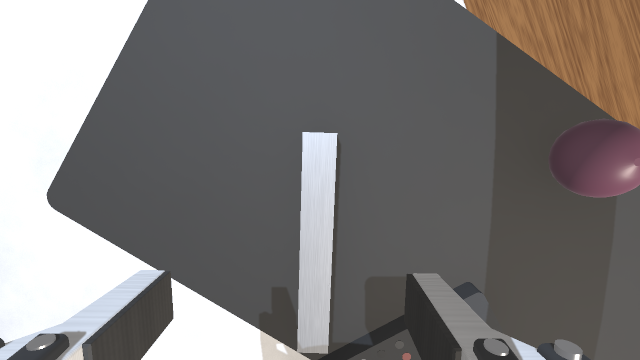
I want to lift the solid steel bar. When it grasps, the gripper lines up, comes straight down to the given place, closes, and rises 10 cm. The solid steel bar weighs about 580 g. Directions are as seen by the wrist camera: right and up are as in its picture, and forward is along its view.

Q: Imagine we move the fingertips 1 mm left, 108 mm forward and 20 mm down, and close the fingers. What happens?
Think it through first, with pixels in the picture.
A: Open fingertips: (246, 264) and (359, 266)
Their height above the table: 29 mm
Way in: clear.
Between the pads: nothing. They close 11 mm short of it.
Answer: The fingers miss it, and close on air.

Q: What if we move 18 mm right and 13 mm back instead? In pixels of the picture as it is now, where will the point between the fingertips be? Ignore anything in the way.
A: (344, 311)

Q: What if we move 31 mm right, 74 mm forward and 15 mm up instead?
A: (354, 222)
